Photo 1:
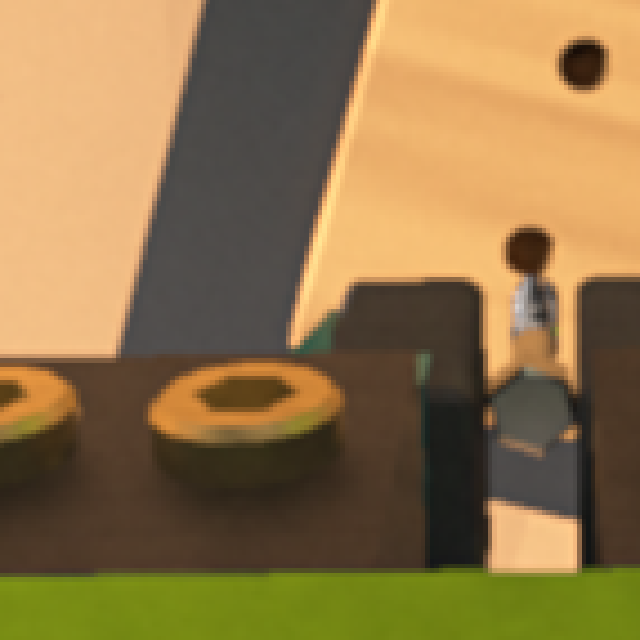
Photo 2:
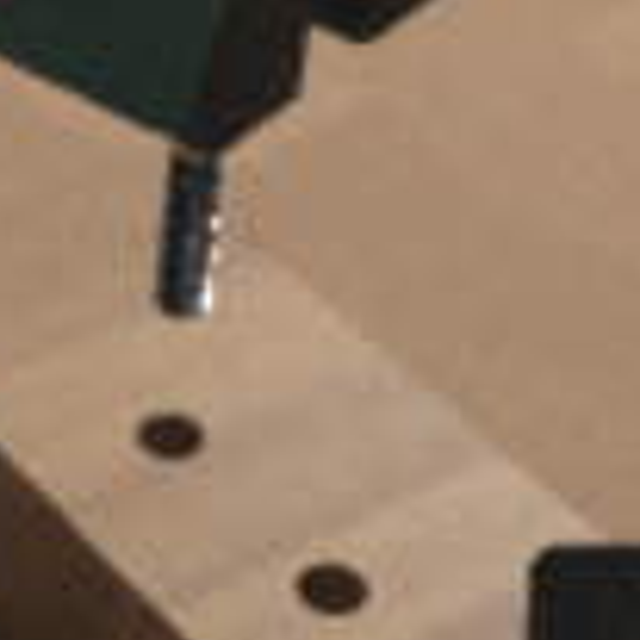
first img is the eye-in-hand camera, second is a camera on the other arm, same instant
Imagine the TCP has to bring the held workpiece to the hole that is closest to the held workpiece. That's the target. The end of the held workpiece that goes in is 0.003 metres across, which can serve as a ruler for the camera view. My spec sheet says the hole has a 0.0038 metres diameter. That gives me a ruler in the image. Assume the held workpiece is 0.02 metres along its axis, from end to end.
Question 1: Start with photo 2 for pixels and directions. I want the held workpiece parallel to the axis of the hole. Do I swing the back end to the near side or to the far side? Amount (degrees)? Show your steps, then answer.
Leading end at (179, 303)
10 mm back along its center line: (198, 147)
If it were straight, that would be at (191, 152)
The difference has a component of 5.4 px to the far side
At about 12.05 px/mm, that's 5.4 / 12.05 = 0.4 mm
Its back end leans asin(0.4 / 10) = 2° that way, so its leading end points to the near side
Final answer: near side, 2°

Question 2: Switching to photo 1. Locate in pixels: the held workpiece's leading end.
(536, 295)

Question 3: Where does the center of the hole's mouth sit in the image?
(529, 251)

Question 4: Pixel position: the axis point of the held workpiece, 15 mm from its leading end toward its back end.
(533, 379)

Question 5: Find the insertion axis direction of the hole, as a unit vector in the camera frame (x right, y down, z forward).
[-0.05, -0.25, 0.97]

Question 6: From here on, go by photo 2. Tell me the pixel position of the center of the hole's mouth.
(170, 435)

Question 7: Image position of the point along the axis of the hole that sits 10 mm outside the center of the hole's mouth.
(180, 296)

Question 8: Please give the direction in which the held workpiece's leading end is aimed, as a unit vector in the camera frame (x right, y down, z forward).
[-0.06, 0.78, 0.63]

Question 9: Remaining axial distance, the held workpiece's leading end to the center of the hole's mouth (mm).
9.5 mm

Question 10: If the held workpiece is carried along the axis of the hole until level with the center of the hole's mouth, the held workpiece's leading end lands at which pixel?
(169, 436)

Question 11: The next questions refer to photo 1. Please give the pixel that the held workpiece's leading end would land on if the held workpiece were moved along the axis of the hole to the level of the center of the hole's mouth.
(530, 251)
